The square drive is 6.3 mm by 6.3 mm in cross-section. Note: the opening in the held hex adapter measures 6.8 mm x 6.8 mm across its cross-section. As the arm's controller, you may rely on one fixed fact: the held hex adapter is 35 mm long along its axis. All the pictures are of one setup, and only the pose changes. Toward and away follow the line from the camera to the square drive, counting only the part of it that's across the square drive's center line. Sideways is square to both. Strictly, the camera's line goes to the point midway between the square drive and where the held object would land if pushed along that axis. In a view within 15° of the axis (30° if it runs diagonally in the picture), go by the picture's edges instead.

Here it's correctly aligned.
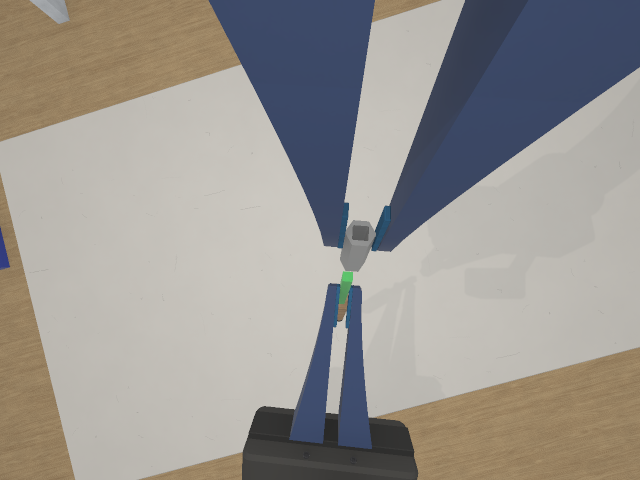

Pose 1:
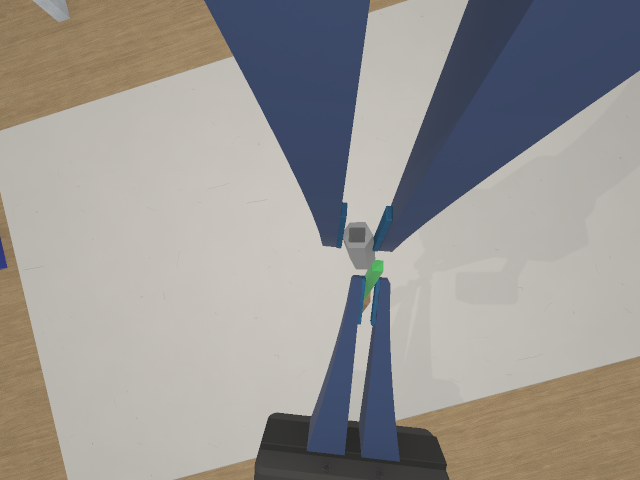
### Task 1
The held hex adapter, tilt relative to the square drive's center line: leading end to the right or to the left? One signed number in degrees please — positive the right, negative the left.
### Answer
9
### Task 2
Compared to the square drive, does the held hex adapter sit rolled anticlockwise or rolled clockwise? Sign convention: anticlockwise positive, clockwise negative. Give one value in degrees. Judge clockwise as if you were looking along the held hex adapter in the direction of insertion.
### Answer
0
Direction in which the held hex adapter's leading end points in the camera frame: [0.20, 0.35, 0.92]

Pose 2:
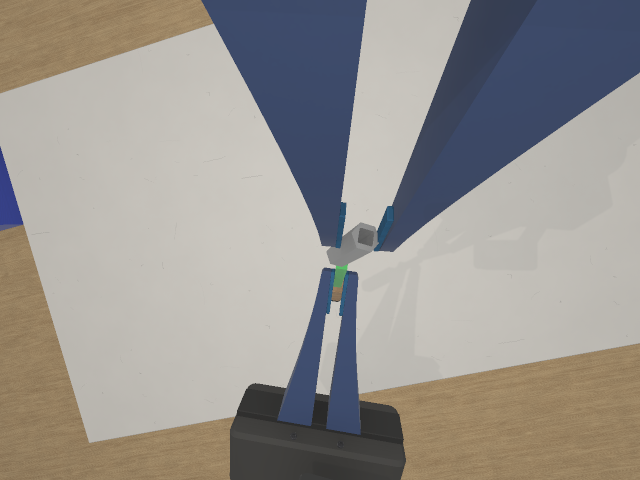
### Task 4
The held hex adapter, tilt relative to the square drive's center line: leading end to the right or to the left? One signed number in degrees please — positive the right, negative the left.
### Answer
-17
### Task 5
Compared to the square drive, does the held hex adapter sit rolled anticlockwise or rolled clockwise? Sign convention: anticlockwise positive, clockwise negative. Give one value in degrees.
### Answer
-3
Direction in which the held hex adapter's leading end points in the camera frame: [-0.28, 0.26, 0.92]

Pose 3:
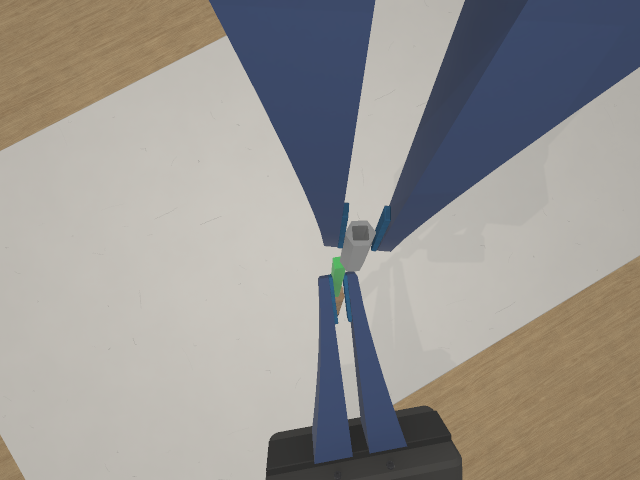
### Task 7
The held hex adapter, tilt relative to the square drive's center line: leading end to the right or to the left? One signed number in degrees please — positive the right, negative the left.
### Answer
0
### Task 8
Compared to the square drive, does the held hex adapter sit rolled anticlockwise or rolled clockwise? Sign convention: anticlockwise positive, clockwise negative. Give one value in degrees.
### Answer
-7
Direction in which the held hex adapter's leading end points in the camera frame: [0.00, 0.40, 0.92]

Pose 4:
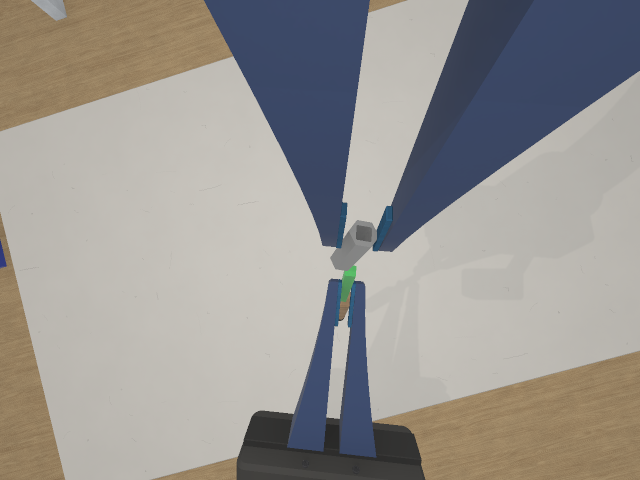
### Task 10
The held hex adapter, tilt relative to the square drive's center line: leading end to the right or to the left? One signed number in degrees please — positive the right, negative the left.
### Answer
-11
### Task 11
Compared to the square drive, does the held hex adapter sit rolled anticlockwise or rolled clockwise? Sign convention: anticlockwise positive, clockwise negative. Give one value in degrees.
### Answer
0
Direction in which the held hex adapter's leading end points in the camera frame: [-0.19, 0.38, 0.91]

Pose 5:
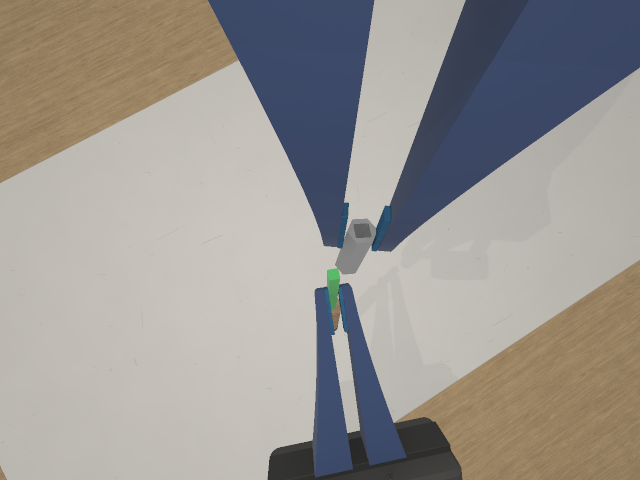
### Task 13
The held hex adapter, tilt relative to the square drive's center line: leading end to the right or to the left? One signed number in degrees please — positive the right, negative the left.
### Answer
-6
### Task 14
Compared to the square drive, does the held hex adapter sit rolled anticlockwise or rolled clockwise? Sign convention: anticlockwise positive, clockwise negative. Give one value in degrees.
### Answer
-3
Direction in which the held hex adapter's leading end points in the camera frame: [-0.10, 0.47, 0.88]

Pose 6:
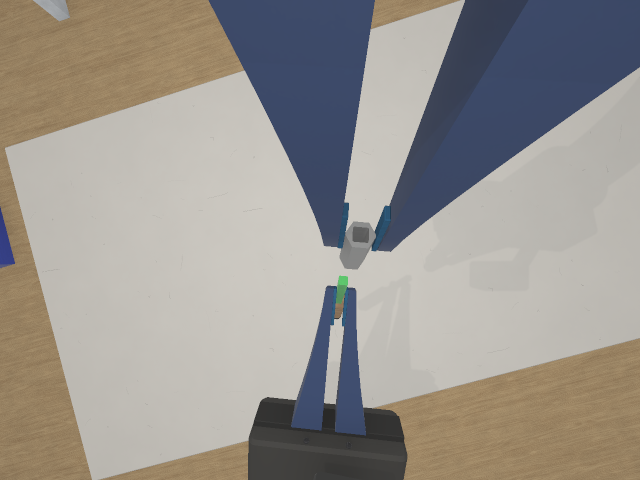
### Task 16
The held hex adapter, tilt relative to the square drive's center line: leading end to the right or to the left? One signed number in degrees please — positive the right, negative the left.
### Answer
-1
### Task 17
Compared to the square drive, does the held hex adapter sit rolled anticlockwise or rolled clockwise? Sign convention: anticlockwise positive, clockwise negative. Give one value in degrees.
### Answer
0
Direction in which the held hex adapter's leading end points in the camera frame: [0.00, 0.35, 0.94]

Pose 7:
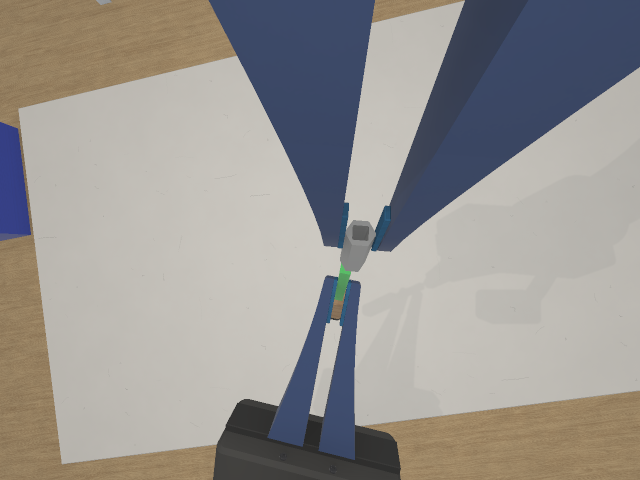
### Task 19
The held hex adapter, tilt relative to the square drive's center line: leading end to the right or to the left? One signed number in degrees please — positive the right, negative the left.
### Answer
0
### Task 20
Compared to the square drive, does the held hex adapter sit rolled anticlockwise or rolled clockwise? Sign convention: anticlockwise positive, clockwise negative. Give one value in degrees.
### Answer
6
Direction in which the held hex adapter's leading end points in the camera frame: [0.00, 0.40, 0.92]
